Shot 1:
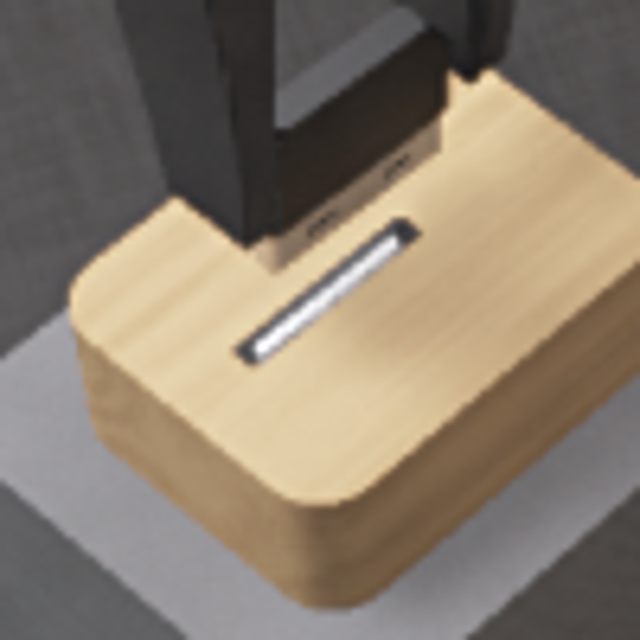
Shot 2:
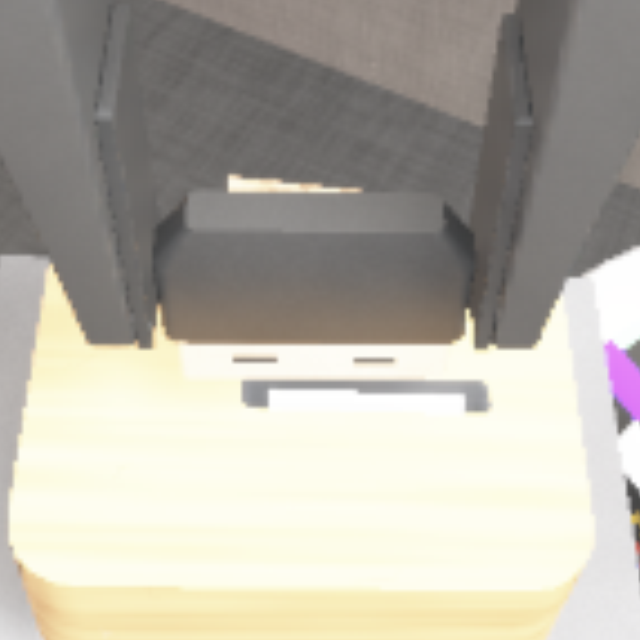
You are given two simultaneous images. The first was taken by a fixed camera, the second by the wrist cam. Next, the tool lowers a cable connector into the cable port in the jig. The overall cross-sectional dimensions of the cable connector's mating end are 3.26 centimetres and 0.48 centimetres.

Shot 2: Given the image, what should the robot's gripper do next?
Swing the cable connector's tail end 2.7° to the right, pivoting on its lower end. Move the cable connector 7 mm to the right and 3 mm further from the camera. Then slide it straight in.
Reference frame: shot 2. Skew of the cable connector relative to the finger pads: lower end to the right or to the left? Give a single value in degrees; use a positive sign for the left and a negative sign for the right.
0.0
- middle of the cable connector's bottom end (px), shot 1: (348, 204)
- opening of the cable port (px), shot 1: (327, 291)
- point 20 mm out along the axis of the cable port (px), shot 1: (316, 201)
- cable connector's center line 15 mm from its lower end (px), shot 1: (345, 132)
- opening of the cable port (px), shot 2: (367, 394)
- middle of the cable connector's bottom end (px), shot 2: (314, 363)
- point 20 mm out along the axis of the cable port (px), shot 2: (381, 304)
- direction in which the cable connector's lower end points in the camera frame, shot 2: [-0.06, 0.59, 0.81]
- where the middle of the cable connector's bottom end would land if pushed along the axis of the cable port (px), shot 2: (310, 408)
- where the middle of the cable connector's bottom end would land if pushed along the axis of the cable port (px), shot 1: (354, 250)
